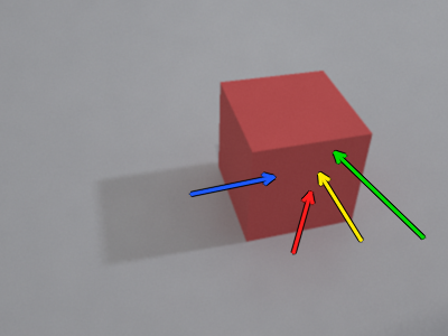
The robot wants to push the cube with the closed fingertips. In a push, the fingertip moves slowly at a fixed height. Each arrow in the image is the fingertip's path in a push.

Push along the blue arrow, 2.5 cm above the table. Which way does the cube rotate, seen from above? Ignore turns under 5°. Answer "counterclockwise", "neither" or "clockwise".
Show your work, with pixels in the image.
The push goes from (191, 194) to (273, 177).
In the image, it goes mostly right.
The center of mass is at (286, 152). Projected to the push's height, it's at (288, 137).
The push's line passes below the center of mass.
Pushing right, below the center of mass, turns it counterclockwise.
Answer: counterclockwise
